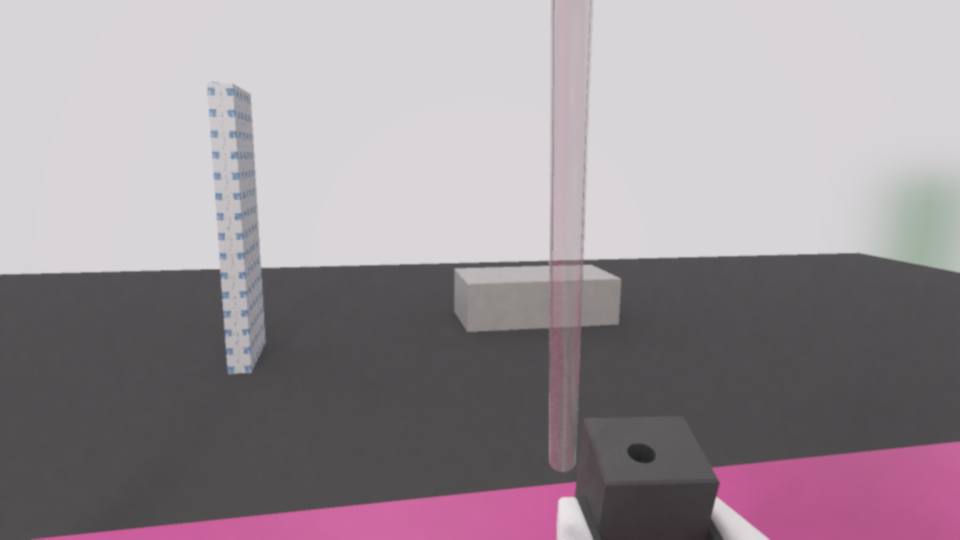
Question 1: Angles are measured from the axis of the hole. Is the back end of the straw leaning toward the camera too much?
Yes
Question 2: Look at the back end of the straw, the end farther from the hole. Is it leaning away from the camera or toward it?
Toward it
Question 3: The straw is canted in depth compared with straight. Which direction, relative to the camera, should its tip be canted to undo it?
Toward the camera
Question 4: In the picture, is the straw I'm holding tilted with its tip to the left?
No
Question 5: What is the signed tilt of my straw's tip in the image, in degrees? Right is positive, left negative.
3°
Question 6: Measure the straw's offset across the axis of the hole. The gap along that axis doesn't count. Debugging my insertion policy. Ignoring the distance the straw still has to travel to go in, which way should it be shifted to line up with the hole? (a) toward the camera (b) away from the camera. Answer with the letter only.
b
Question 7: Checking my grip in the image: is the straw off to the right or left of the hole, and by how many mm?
Left, 12 mm
